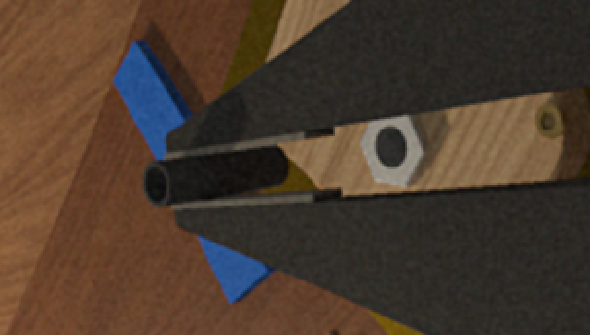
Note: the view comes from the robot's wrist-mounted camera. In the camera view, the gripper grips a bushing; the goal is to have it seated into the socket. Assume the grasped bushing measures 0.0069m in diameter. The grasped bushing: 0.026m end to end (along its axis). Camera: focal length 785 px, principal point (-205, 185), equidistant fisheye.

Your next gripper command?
It's lined up and straight, so guide it straight in.
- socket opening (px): (390, 147)
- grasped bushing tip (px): (274, 165)
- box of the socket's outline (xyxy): [374, 125, 407, 168]
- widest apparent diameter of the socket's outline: 44 px
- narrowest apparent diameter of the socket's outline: 32 px
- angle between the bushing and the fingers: 90°
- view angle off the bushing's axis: 44°
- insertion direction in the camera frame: [0.97, -0.12, 0.20]
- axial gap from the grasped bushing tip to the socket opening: 35.8 mm
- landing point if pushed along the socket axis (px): (392, 144)
